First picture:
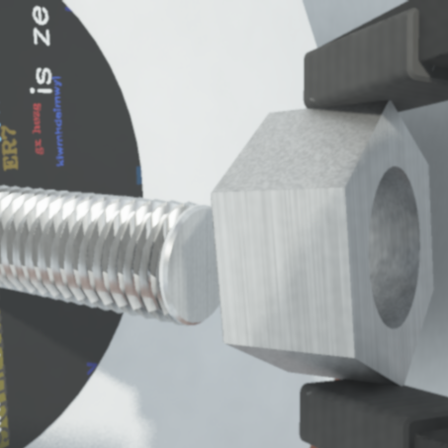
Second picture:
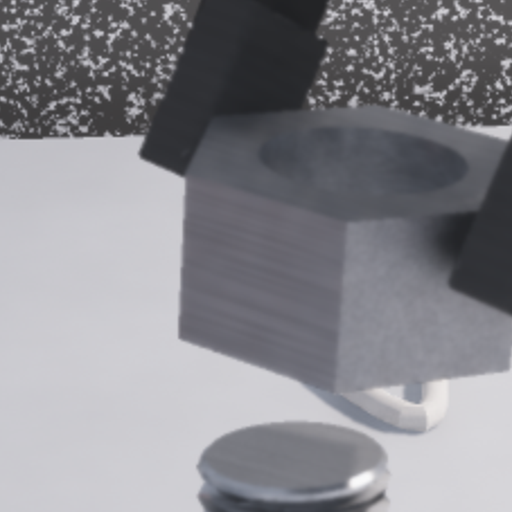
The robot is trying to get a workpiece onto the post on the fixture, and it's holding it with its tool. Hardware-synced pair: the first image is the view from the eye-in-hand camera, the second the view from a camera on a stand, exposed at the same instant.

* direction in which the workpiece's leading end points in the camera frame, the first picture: [-0.83, -0.01, 0.55]
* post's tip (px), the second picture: (293, 453)

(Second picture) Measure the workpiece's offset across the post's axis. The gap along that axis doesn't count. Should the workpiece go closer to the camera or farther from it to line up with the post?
Farther

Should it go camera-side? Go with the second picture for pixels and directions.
No.
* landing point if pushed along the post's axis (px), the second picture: (351, 456)
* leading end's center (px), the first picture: (277, 245)

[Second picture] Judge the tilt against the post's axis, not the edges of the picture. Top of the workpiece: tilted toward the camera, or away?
Toward
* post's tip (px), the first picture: (202, 265)
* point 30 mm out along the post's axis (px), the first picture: (353, 288)
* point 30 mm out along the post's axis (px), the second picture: (291, 218)
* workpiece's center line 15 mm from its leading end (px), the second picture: (360, 202)
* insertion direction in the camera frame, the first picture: [-0.83, -0.10, 0.55]
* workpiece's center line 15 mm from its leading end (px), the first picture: (362, 247)

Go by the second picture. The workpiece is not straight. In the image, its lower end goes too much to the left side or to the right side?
left
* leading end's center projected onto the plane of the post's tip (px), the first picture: (192, 235)
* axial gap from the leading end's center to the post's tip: 18 mm
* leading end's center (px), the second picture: (351, 320)
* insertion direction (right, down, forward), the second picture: [-0.01, 0.96, 0.30]
